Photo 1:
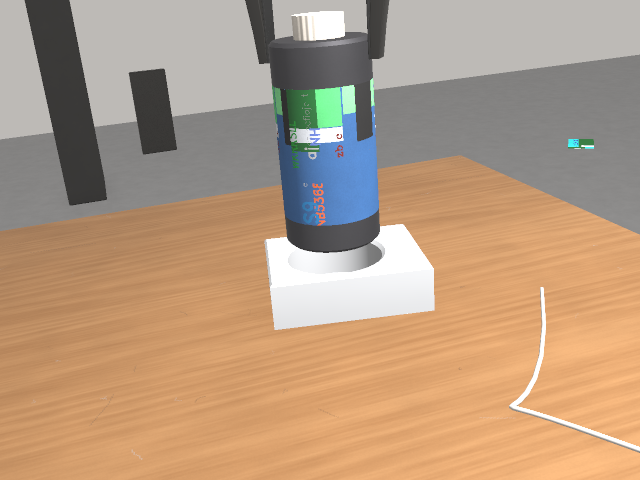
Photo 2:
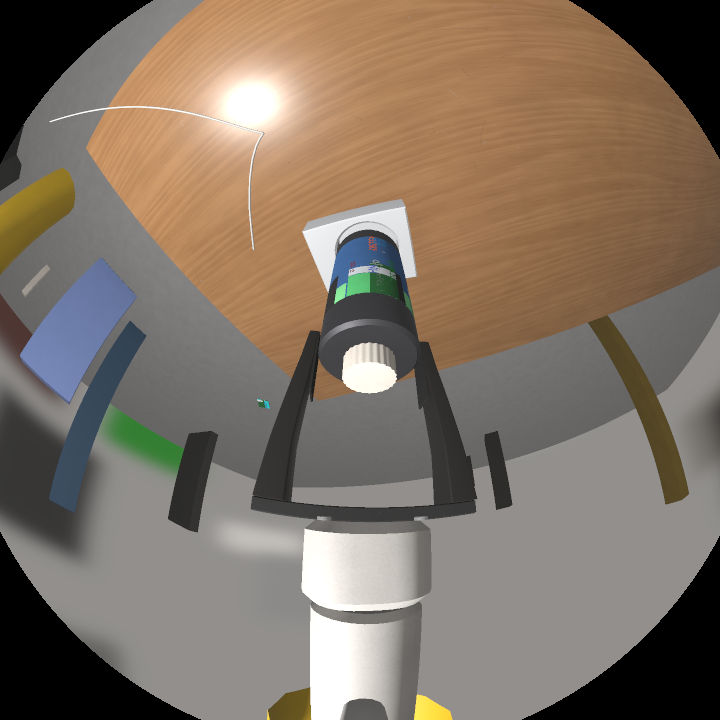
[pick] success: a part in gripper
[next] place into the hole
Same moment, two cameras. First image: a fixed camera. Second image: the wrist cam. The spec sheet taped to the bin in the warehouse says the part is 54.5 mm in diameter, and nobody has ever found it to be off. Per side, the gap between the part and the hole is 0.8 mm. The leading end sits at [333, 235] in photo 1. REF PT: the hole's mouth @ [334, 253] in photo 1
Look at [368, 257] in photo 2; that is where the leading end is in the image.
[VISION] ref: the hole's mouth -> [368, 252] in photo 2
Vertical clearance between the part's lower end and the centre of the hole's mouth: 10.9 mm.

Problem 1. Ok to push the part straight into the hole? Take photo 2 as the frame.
Yes. It's lined up and straight, so guide it straight in.
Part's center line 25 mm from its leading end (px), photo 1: [330, 195]
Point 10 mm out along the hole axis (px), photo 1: [333, 237]
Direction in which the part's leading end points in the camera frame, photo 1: [0.07, 0.93, 0.37]
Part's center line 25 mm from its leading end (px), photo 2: [368, 272]
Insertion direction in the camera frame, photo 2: [0.01, -0.75, 0.66]
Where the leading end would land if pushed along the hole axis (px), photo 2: [367, 252]
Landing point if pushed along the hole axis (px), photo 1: [334, 253]
